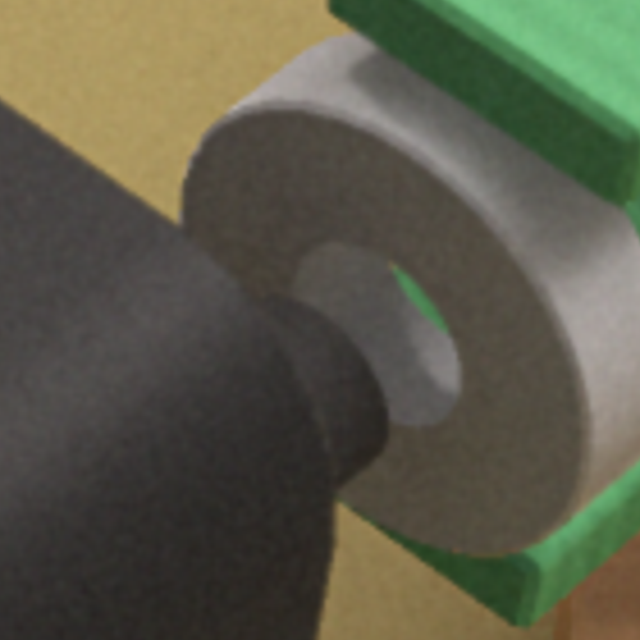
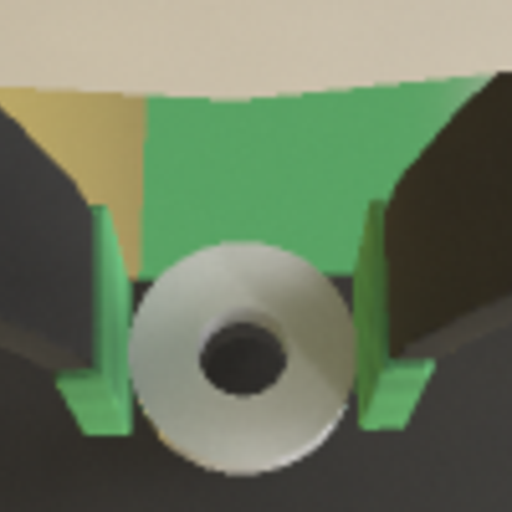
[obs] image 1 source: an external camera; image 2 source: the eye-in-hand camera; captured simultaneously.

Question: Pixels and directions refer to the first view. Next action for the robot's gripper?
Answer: It's lined up and straight, so guide it straight on.
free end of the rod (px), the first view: (311, 382)
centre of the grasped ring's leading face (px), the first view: (376, 335)
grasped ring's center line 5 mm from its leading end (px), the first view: (451, 273)
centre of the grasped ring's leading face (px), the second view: (243, 365)
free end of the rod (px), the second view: (244, 376)
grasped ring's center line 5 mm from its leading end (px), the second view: (242, 353)
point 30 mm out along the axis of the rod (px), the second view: (242, 292)
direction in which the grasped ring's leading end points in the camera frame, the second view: [-0.01, 0.22, 0.97]
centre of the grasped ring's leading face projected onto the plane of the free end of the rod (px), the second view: (243, 374)
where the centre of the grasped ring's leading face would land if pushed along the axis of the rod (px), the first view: (314, 386)
